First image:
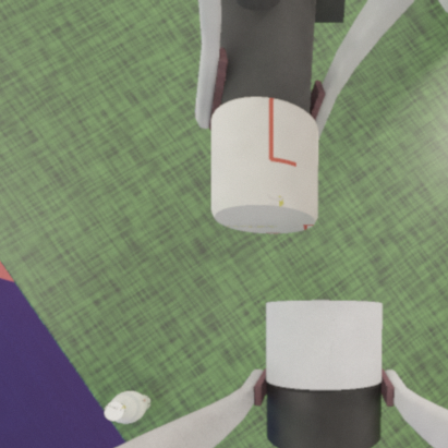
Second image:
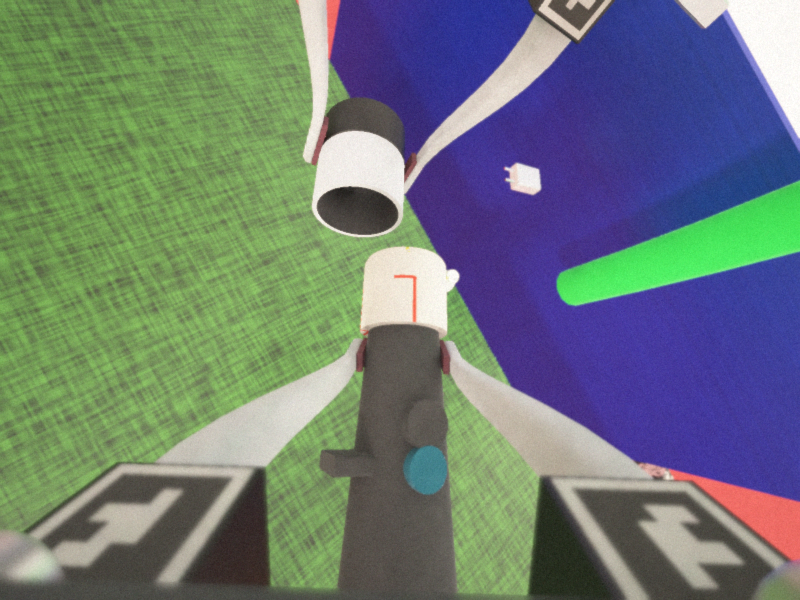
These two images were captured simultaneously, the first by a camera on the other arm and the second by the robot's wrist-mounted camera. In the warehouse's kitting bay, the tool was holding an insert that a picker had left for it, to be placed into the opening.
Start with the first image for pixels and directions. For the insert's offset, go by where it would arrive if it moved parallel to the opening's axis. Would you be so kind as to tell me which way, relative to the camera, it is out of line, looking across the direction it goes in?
Toward the camera
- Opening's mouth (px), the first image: (324, 303)
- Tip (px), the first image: (266, 221)
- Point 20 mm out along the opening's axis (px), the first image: (324, 236)
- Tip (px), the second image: (405, 265)
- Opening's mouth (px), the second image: (358, 213)
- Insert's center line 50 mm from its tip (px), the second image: (401, 417)
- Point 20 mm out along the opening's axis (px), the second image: (354, 261)
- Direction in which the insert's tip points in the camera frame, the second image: [0.03, -0.94, 0.34]
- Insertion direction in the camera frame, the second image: [0.03, -0.94, 0.34]
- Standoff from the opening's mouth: 21.9 mm
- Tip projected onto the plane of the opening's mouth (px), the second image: (406, 212)
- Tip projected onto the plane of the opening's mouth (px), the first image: (265, 302)
